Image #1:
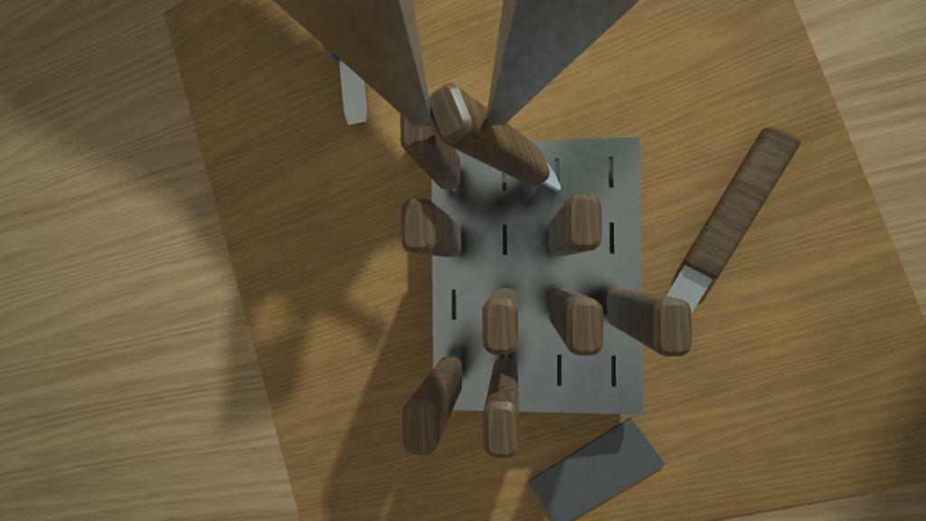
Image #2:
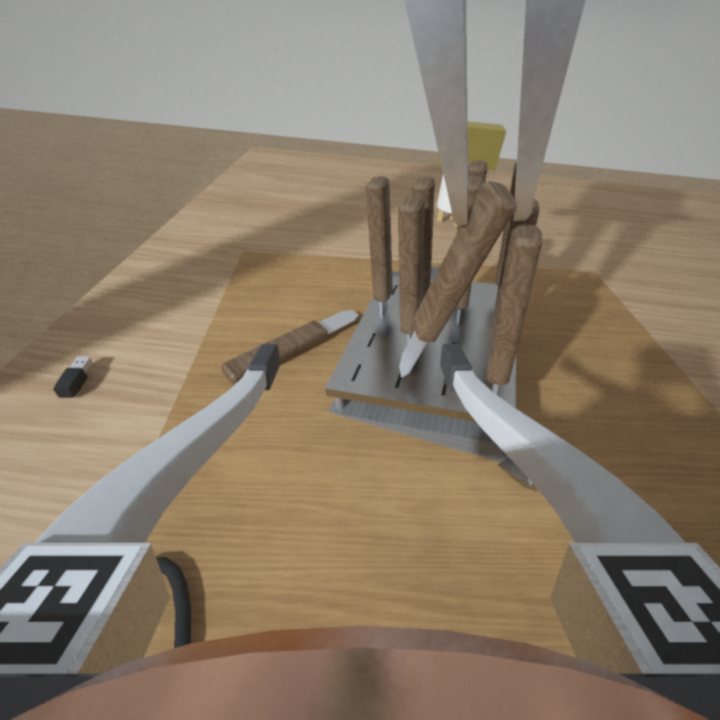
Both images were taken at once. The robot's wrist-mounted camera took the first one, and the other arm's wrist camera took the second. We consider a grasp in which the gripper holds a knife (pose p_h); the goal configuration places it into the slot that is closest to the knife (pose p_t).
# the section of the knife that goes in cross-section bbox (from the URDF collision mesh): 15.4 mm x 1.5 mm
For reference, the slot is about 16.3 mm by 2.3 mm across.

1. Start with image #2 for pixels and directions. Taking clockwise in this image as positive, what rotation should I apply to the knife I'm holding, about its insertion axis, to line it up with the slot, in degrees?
+23°
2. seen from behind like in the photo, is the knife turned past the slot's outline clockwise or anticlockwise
anticlockwise
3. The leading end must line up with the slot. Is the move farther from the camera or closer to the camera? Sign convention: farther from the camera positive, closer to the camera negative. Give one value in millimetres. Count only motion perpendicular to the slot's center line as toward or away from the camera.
-4
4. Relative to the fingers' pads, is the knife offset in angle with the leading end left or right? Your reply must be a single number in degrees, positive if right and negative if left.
-28
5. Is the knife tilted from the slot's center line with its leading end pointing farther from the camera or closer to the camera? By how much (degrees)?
Farther, 7°
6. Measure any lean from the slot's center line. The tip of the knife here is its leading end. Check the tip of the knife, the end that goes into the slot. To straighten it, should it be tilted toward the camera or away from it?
Toward the camera
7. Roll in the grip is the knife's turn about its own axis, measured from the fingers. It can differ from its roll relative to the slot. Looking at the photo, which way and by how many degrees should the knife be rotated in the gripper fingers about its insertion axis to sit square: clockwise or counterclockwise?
clockwise, 22°
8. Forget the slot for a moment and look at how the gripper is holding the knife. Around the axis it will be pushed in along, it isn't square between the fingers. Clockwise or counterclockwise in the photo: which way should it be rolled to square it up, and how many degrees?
clockwise, 22 degrees
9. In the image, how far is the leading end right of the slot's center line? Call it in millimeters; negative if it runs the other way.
1
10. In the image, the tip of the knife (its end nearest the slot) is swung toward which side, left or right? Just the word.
left
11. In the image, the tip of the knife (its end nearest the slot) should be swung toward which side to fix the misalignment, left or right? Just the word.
right
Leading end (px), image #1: [557, 180]
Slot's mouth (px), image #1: [556, 173]
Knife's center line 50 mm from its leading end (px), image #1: [523, 159]
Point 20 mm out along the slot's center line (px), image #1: [560, 165]
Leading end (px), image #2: [400, 371]
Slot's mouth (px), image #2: [399, 379]
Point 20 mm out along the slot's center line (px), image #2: [398, 354]
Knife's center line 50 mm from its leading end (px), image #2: [433, 313]
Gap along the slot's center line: 3 mm
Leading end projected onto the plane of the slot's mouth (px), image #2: [400, 374]
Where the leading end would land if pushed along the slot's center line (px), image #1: [556, 181]
